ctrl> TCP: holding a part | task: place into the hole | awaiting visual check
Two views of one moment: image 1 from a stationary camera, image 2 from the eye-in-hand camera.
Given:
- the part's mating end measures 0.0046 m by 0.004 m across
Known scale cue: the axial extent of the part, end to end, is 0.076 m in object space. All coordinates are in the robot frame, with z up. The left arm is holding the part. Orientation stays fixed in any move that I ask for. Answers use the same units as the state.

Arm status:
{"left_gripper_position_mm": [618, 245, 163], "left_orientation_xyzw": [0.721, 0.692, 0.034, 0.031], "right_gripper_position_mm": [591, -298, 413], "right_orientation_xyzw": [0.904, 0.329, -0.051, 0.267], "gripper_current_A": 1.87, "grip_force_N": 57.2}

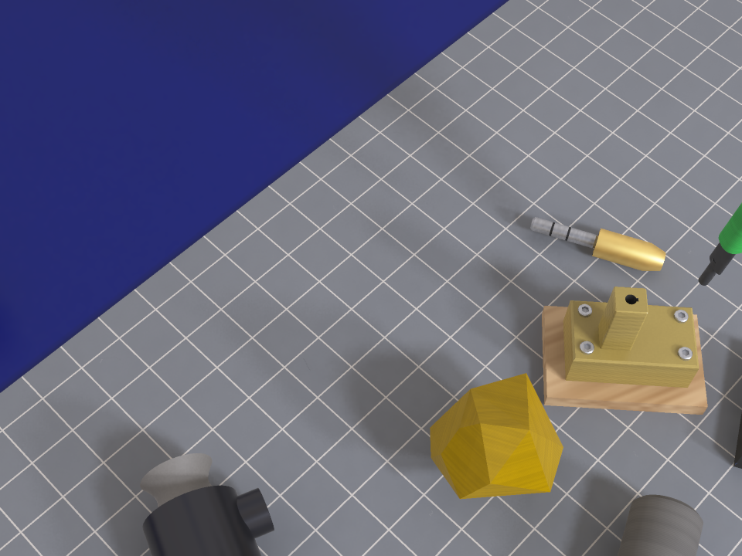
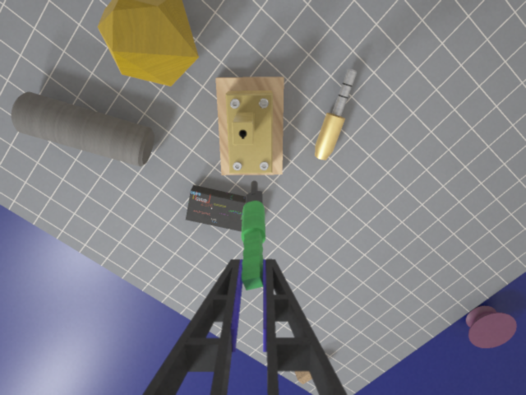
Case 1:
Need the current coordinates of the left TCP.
[618, 245, 163]
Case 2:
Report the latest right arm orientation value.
[0.904, 0.329, -0.051, 0.267]
